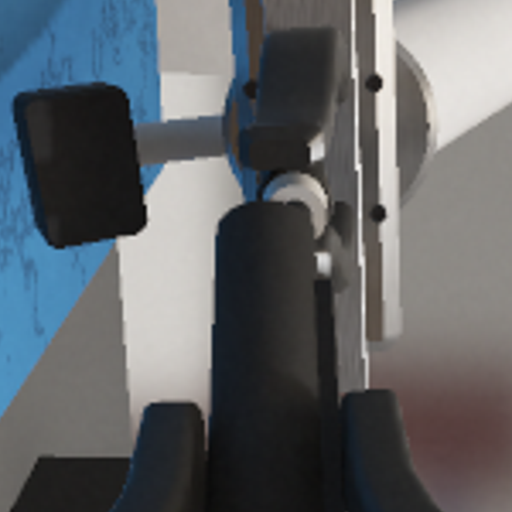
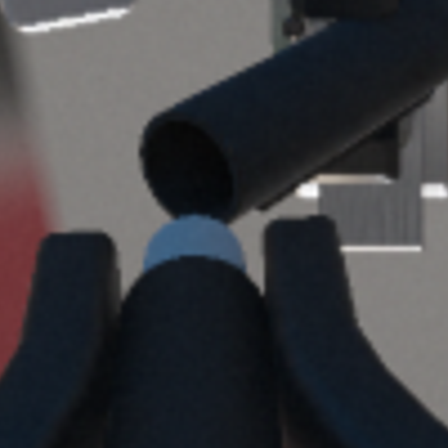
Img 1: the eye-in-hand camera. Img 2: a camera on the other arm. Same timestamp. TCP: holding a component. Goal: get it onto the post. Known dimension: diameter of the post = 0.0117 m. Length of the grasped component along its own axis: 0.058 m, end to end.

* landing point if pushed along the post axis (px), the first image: [266, 225]

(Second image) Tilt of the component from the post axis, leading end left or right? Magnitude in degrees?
left, 38 degrees

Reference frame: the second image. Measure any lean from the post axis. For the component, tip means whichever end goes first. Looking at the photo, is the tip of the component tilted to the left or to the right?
To the left.
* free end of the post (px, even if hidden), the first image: [295, 226]
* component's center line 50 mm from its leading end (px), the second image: [404, 46]
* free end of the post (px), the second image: [194, 228]
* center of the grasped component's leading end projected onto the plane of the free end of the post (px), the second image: [188, 190]
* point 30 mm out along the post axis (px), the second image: [194, 131]
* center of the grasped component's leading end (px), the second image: [188, 172]

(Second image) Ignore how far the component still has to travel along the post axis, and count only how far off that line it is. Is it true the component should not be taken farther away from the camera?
No

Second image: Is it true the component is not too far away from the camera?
Yes
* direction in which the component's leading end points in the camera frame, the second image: [-0.58, 0.34, -0.74]
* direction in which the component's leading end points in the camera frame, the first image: [-0.03, -0.82, 0.58]
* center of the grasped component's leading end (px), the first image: [265, 231]

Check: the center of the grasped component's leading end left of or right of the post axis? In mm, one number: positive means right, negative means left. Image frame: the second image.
-1

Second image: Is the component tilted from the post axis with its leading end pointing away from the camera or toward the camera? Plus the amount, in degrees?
away, 5 degrees

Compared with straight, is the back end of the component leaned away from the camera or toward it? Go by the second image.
Toward the camera
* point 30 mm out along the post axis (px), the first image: [298, 271]

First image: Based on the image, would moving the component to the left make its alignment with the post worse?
Yes

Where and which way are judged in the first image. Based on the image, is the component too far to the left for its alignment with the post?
Yes

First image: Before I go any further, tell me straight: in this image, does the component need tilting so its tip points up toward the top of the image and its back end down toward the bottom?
No

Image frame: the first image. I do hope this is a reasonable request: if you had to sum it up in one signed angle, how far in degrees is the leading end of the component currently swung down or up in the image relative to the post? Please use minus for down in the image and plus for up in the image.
+39°
